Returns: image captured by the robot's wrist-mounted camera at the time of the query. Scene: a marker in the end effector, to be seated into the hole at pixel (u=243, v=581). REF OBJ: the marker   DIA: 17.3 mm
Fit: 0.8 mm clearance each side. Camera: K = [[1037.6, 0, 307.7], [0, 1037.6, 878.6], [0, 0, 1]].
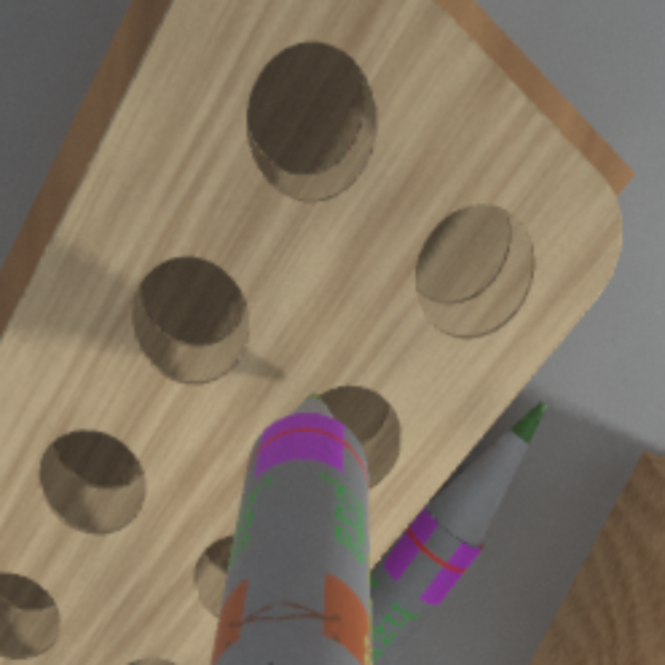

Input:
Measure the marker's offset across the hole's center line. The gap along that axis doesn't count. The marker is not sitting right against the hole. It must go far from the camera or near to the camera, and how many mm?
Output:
Far from the camera, by 34.0 mm.

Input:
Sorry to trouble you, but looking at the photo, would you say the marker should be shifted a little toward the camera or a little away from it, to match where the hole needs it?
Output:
away

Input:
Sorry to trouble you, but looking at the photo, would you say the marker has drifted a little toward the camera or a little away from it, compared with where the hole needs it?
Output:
toward

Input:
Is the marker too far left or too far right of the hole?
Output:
right

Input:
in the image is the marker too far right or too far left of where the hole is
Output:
too far right

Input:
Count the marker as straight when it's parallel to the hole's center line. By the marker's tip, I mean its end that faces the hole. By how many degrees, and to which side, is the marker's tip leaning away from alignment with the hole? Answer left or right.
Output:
5 degrees, right

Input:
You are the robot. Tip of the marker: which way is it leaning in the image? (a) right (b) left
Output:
a

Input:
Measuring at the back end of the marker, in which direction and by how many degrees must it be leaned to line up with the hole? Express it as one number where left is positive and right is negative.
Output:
-5°
